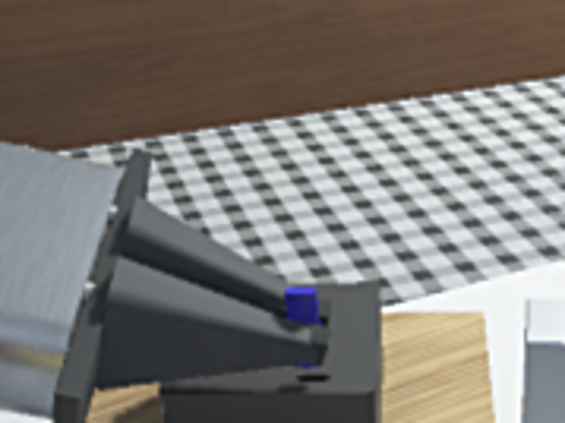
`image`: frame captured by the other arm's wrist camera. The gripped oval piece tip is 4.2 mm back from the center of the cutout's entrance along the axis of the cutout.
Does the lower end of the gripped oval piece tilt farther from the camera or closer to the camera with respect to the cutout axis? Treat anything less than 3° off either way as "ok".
farther
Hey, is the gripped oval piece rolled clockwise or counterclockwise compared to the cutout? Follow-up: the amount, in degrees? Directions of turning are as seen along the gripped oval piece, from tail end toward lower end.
Hard to tell from this view: probably between 15° clockwise and 30° counterclockwise. I'd look again from closer, or from another side.
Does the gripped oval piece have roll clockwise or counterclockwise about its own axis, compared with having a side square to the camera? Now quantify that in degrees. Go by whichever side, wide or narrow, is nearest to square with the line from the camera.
Hard to tell from this view: probably between 23° clockwise and 22° counterclockwise. I'd look again from closer, or from another side.
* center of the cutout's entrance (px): (313, 378)
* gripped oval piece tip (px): (307, 364)
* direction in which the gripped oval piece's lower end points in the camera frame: [0.02, 0.73, 0.68]
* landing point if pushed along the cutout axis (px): (308, 378)
